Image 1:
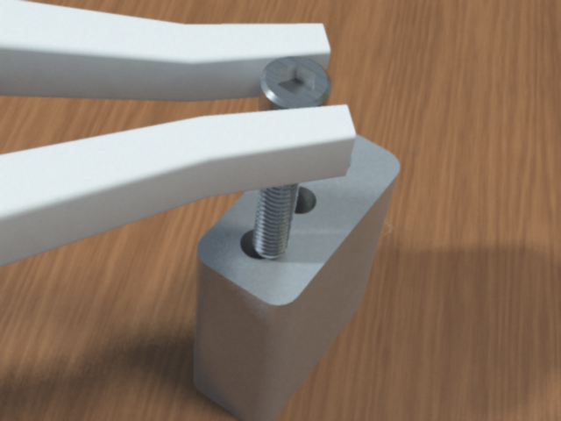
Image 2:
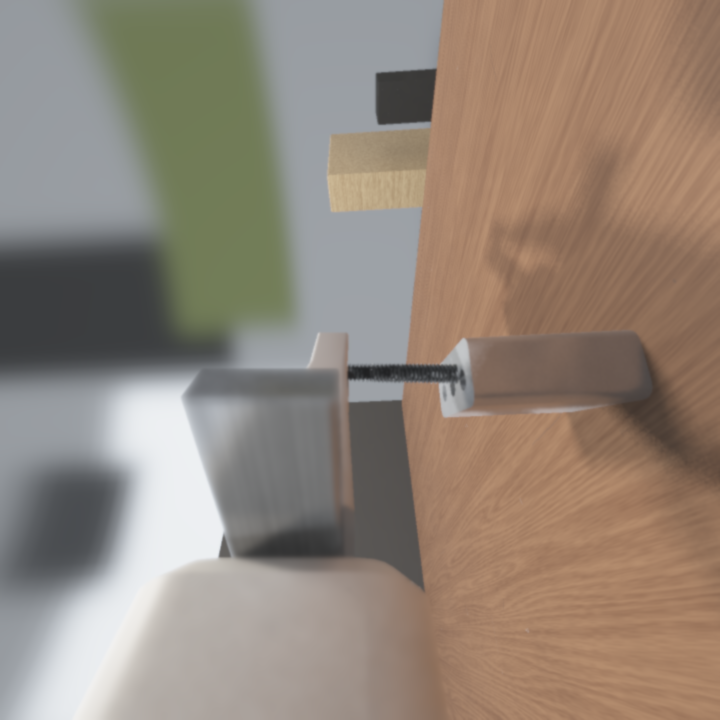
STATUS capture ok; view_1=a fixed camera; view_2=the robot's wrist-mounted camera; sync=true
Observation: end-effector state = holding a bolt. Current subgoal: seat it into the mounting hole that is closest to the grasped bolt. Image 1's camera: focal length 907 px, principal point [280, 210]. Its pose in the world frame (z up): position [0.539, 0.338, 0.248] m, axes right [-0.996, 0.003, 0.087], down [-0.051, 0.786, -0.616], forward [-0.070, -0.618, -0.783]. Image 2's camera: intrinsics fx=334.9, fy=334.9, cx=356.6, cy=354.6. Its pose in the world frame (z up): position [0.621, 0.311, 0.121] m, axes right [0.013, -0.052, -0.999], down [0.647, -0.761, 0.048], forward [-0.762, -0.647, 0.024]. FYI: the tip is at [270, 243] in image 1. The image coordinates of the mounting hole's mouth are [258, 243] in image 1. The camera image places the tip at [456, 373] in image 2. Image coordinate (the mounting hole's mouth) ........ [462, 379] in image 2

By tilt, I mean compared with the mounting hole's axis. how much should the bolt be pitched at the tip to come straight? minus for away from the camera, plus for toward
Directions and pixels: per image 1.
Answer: +4°

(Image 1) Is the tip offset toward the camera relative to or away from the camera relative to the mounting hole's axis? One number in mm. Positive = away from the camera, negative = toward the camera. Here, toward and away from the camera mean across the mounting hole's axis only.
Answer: -0.8

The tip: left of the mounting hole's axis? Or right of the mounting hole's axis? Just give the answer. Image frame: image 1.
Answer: right

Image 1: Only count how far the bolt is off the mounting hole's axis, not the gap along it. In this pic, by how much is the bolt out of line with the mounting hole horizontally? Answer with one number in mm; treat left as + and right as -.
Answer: -2.5 mm
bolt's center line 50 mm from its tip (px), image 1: [294, 93]
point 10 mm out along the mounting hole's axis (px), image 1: [262, 216]
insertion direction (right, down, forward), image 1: [-0.09, 0.62, 0.78]
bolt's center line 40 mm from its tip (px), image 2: [353, 372]
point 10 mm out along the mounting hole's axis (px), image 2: [436, 381]
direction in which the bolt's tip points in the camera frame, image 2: [1.00, 0.01, 0.02]
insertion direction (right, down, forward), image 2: [1.00, -0.05, -0.02]
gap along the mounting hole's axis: 1.7 mm
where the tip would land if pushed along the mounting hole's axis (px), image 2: [461, 373]
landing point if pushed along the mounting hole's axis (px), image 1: [269, 248]

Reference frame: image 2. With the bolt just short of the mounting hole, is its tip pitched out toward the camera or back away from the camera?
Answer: Back away from the camera

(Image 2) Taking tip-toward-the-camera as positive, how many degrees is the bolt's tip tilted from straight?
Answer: -3 degrees
